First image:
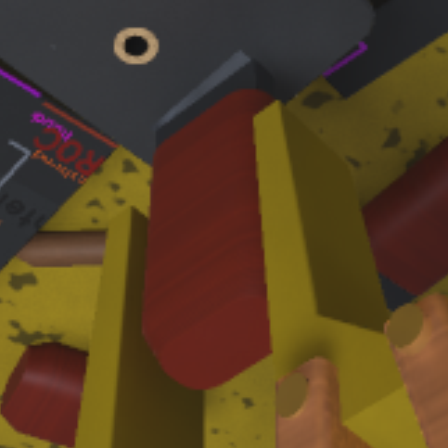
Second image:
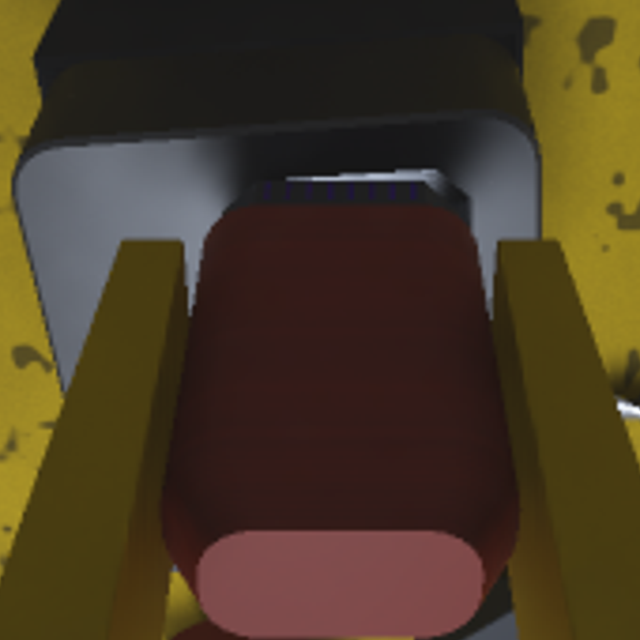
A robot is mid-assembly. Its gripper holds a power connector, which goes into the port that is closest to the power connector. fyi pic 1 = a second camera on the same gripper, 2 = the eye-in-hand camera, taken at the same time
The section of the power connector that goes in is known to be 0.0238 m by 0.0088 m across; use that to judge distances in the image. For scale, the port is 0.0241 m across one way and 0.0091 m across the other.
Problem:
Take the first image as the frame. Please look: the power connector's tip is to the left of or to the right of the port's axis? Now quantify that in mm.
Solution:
right, 2 mm
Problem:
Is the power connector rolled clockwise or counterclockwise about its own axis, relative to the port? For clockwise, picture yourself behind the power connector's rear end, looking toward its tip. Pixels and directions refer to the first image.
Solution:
clockwise
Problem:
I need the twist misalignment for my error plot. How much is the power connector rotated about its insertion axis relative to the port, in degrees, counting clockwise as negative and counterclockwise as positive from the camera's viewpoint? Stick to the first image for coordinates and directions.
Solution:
-4°
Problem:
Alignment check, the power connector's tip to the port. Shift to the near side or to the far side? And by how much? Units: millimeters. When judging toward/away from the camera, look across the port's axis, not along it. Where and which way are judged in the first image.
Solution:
0 mm
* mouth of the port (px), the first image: [211, 103]
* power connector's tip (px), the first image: [220, 108]
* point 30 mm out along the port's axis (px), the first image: [213, 227]
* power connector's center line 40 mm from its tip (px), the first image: [225, 287]
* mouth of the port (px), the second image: [355, 213]
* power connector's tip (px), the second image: [340, 217]
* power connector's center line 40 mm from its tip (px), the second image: [340, 491]
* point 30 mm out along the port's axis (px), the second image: [358, 398]
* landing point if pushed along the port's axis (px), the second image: [340, 207]
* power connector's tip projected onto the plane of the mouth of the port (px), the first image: [220, 101]
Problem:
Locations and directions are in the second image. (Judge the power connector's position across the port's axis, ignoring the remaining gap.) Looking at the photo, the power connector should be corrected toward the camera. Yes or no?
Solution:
No
